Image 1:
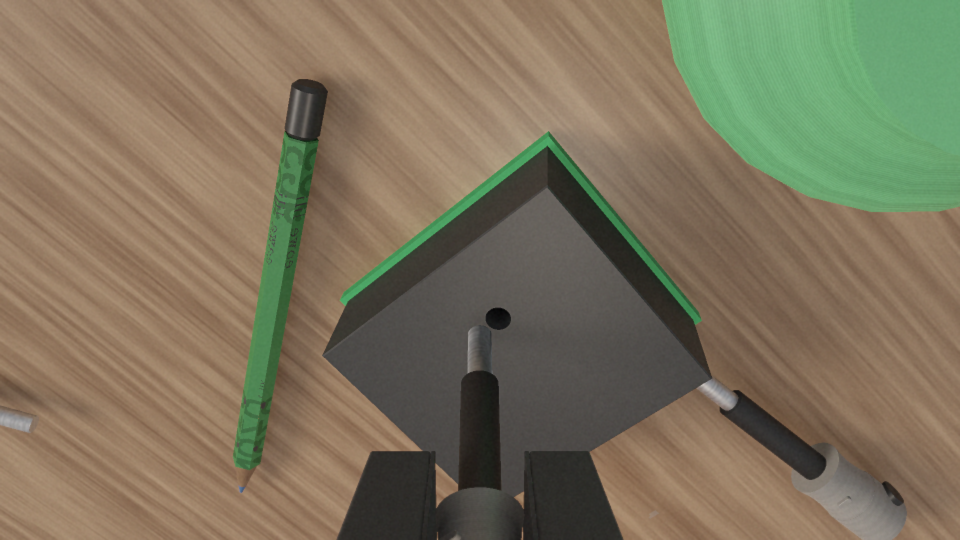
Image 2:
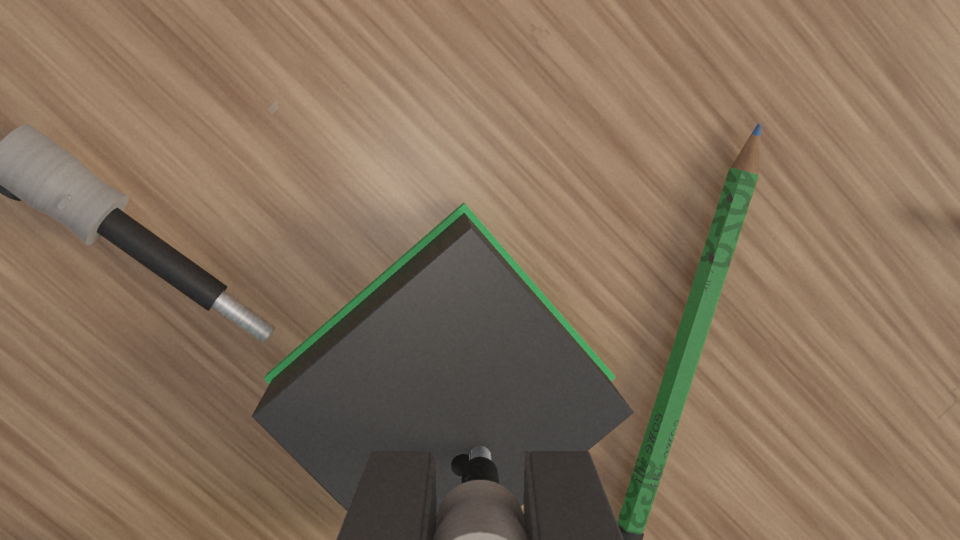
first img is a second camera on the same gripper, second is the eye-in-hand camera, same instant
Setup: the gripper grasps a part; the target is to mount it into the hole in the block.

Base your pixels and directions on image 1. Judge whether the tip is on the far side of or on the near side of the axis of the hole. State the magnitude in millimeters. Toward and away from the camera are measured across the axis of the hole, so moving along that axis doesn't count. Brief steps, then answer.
Image 1: tip at (479, 333), hole at (498, 318)
Image 2: tip at (480, 456), hole at (462, 465)
Let g be the gap along the axis, d the offset away from image 1's camera, and s the offset to the right in image 1
s ≈ -3.3 mm
In image 1 it looks 3.5 mm out along the axis: 0.5 g + 0.87 d + 0.02 s = 3.5
In image 2 it looks -1.3 mm out along the axis: 0.42 g - 0.89 d - 0.2 s = -1.3
Solving: g = 1.8 mm, d = 3.1 mm
Answer: 3.1 mm to the far side
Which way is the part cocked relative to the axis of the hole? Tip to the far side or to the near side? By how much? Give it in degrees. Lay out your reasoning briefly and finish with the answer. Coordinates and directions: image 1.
Tip at (479, 333)
30 mm back along its center line: (479, 446)
If it were straight, that would be at (466, 423)
The difference has a component of 23.3 px to the far side
At about 4.63 px/mm, that's 23.3 / 4.63 = 5.0 mm
Its rear end leans asin(5.0 / 30) = 10° that way, so its tip points to the near side
Answer: 10 degrees to the near side
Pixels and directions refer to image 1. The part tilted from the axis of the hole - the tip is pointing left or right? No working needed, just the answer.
Left
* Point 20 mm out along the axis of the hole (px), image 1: (492, 372)
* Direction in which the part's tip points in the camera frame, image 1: [0.00, -0.59, 0.80]
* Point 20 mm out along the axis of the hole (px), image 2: (468, 509)
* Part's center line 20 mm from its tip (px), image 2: (480, 482)
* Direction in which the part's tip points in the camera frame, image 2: [0.00, -0.01, 1.00]
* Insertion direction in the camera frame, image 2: [-0.08, -0.19, 0.98]
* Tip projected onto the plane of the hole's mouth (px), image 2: (479, 453)
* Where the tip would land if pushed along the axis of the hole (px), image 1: (480, 329)
